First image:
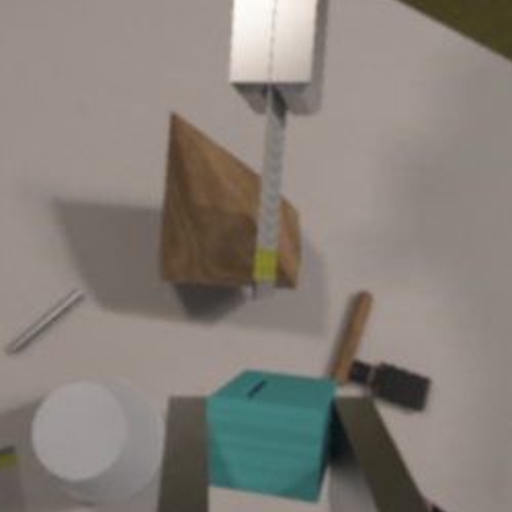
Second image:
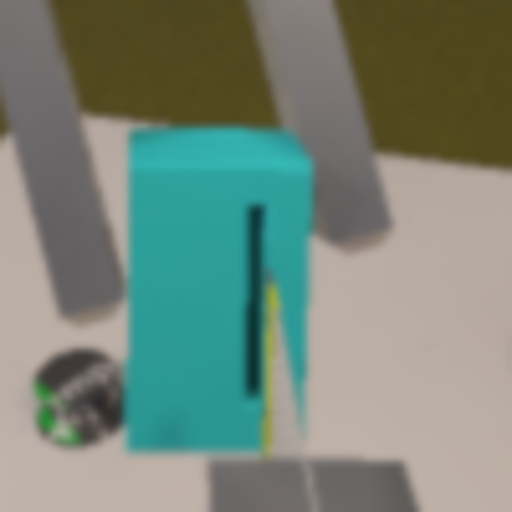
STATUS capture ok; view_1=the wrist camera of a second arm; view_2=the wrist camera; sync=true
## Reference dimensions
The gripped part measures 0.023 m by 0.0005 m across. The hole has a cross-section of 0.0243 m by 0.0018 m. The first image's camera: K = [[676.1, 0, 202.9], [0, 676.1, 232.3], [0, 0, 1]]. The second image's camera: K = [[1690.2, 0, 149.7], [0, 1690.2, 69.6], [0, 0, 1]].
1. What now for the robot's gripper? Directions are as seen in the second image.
It's lined up and straight, so slide it straight in.

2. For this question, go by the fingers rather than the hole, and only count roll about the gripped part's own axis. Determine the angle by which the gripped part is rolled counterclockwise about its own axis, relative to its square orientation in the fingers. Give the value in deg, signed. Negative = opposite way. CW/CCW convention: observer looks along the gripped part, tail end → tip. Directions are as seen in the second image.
0.0

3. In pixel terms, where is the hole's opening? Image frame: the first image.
(257, 385)

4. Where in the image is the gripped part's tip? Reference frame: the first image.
(263, 297)

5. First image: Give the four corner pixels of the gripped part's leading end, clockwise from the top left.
(252, 300), (271, 295), (273, 296), (255, 300)

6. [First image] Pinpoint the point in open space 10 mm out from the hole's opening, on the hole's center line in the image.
(261, 336)

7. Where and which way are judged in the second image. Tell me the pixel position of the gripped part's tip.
(265, 371)

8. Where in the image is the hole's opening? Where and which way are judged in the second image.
(255, 306)

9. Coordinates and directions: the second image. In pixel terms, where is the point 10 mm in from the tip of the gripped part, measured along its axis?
(272, 414)

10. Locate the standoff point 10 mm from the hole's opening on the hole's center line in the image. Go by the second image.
(260, 341)

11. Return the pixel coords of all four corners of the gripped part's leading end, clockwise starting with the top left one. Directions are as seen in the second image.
(266, 273), (270, 273), (265, 467), (260, 467)

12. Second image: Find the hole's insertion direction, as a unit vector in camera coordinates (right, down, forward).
[0.00, -0.25, 0.97]

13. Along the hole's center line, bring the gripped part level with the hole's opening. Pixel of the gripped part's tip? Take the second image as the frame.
(255, 306)

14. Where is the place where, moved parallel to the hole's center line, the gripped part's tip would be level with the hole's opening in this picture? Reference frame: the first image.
(257, 385)

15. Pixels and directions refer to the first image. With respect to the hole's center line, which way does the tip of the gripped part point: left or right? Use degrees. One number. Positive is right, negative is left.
0.0
